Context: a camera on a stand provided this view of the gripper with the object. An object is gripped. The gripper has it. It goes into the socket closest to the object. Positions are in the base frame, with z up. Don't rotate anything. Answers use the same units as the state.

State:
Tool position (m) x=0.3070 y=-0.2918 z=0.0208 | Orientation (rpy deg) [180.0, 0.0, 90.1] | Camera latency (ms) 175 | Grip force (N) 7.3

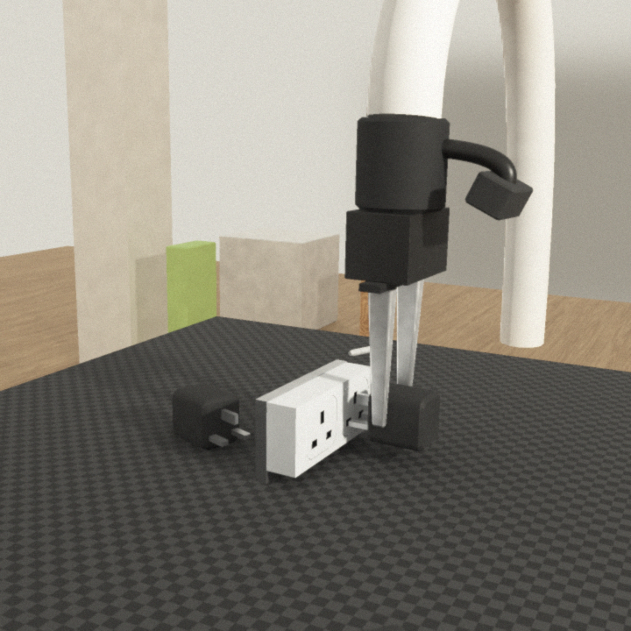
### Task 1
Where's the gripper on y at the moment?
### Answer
-0.2918

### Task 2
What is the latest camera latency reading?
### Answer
175 ms

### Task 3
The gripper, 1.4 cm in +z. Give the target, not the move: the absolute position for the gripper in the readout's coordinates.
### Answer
x=0.3070 y=-0.2918 z=0.0348
